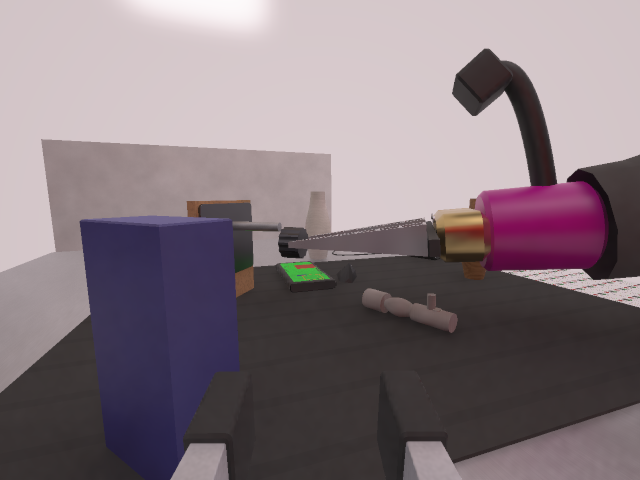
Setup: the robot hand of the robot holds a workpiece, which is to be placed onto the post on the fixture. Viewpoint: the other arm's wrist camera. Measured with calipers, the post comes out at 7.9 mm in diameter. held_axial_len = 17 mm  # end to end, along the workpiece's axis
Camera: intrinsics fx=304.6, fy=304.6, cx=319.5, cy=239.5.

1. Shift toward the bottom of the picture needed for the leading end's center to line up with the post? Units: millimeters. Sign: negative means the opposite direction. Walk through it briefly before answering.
Leading end at (284, 242), post at (279, 227)
Gap along the axis ≈ 1.3 mm
Pushed straight on, it lands at (283, 242)
Its miss has a component of 15.1 px toward the bottom of the picture
Scale that way ≈ 1.17 px/mm
Offset = 15.1 / 1.17 = 12.9 mm
=> -12.9
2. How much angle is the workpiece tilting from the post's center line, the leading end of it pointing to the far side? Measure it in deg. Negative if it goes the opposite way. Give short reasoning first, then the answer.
If it were straight, the workpiece would be seen about 65° from end-on
It's seen about 65° from end-on
Its rear end leans 65 - 65 = 0°
=> 0
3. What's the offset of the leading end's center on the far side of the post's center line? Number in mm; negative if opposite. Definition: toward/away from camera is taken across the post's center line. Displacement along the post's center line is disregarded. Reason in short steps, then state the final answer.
Leading end at (284, 242), post at (279, 227)
Gap along the axis ≈ 1.3 mm
Pushed straight on, it lands at (283, 242)
Its miss has a component of 4.0 px to the far side
Scale that way ≈ 0.5 px/mm
Offset = 4.0 / 0.5 = 8.0 mm
=> +8.0
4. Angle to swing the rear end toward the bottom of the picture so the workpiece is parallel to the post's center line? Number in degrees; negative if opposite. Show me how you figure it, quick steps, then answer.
Leading end at (284, 242)
10 mm back along its center line: (295, 242)
If it were straight, that would be at (295, 242)
The difference has a component of 0.0 px toward the bottom of the picture
At about 1.17 px/mm, that's 0.0 / 1.17 = 0.0 mm
Its rear end leans asin(0.0 / 10) = 0° that way
=> 0
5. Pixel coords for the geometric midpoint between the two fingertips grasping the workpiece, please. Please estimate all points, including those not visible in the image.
(296, 242)
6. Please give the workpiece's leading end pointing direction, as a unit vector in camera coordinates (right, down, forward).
[-0.95, -0.03, 0.31]
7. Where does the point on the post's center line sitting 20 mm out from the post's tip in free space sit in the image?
(301, 227)
